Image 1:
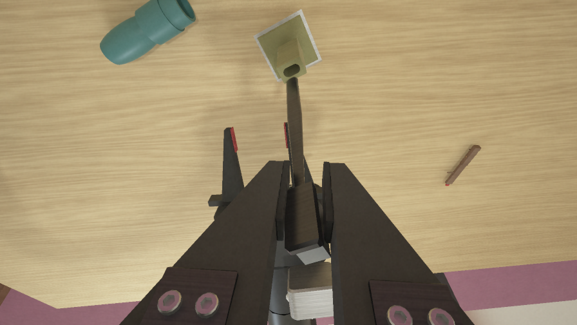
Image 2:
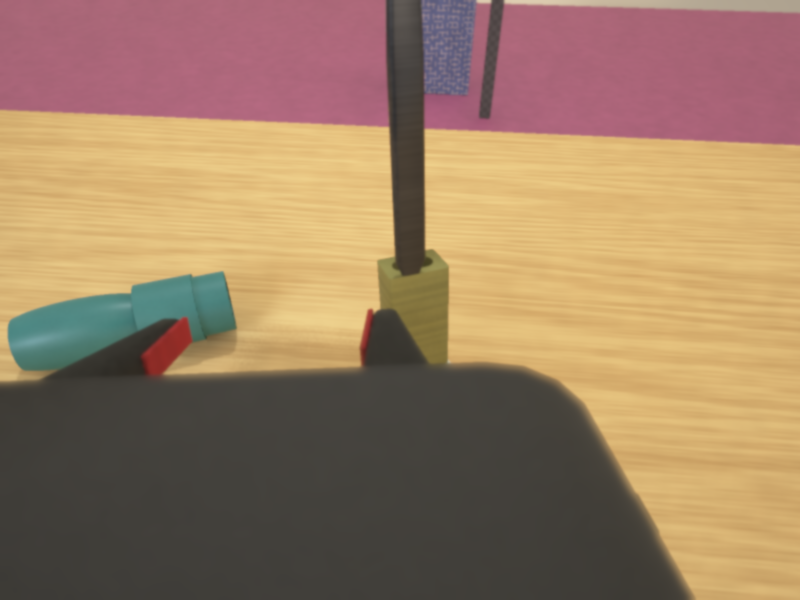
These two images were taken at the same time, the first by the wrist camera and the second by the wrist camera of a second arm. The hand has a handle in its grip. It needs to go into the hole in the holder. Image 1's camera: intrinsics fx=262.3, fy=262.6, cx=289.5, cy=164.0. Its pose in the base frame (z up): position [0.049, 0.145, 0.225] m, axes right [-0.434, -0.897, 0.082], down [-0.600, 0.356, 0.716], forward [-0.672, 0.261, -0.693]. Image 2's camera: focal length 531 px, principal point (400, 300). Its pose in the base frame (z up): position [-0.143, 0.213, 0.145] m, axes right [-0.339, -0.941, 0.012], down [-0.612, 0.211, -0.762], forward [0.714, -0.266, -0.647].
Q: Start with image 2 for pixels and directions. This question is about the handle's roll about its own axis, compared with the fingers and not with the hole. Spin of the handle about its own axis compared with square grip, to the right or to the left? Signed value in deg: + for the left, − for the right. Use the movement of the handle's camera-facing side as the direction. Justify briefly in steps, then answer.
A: Across its leading end, its midline runs from (402, 275) to (419, 271)
Square in the fingers, that would run from (401, 273) to (420, 273)
So it's rolled about 26° to the right
=> -26

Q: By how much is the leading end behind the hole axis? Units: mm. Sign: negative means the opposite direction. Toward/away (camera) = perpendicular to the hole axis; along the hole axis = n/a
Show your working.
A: Image 2: leading end at (410, 273), hole at (412, 263)
Image 1: leading end at (291, 79), hole at (291, 70)
Let g be the gap along the axis, d the offset away from image 2's camera, and s the offset to the right in image 2
s ≈ -0.6 mm
In image 2 it looks -2.6 mm out along the axis: 0.88 g + 0.48 d = -2.6
In image 1 it looks 5.5 mm out along the axis: 0.32 g - 0.95 d - 0.04 s = 5.5
Solving: g = 0.2 mm, d = -5.7 mm
=> -5.7

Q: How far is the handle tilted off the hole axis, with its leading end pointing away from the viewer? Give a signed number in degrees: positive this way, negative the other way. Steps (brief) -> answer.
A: Leading end at (410, 273)
50 mm back along its center line: (405, 73)
If it were straight, that would be at (404, 73)
The difference has a component of 0.4 px toward the viewer
At about 0.81 px/mm, that's 0.4 / 0.81 = 0.5 mm
Its back end leans asin(0.5 / 50) = 1° that way, so its leading end points away from the viewer
=> 1

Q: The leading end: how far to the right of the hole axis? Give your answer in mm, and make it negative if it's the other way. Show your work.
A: Leading end at (410, 273), hole at (412, 263)
Gap along the axis ≈ 0.2 mm
Pushed straight in, it lands at (410, 273)
Its miss has a component of 2.1 px to the left
Scale that way ≈ 3.67 px/mm
Offset = 2.1 / 3.67 = 0.6 mm
=> -0.6
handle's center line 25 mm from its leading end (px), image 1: (292, 94)
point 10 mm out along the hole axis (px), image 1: (292, 75)
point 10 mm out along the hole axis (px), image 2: (411, 230)
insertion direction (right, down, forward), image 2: [0.04, 0.84, 0.54]
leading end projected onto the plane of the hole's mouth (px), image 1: (291, 79)

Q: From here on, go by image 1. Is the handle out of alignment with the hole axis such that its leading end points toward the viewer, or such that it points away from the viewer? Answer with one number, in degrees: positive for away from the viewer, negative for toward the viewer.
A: -1
